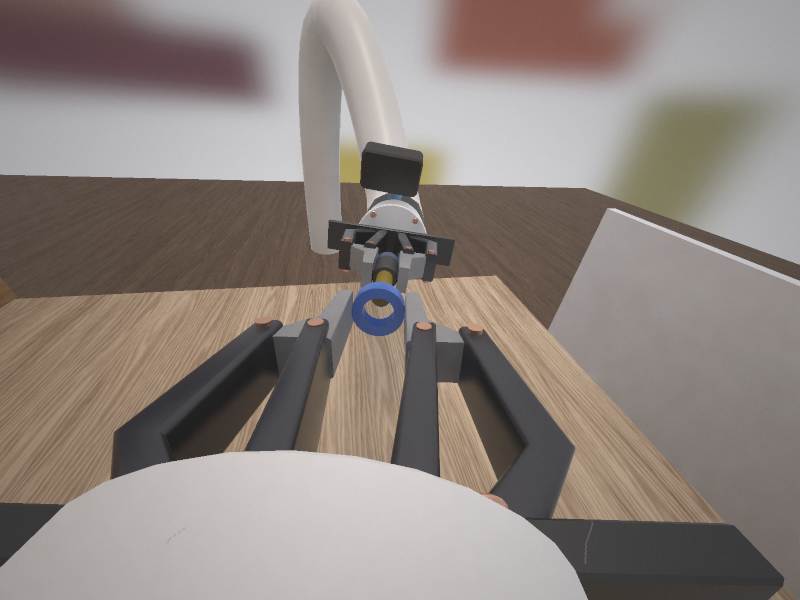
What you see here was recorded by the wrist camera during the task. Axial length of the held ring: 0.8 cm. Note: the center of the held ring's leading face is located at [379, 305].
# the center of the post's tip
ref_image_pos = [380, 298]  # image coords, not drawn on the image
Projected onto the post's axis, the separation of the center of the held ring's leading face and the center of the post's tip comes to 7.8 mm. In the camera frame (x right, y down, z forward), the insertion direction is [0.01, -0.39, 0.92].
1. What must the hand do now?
It's lined up and straight, so slide it straight on.
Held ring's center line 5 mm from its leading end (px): [378, 310]
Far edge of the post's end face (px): [379, 306]
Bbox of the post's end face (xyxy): [371, 289, 390, 306]
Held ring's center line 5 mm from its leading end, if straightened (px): [378, 310]
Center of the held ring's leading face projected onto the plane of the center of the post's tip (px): [380, 298]
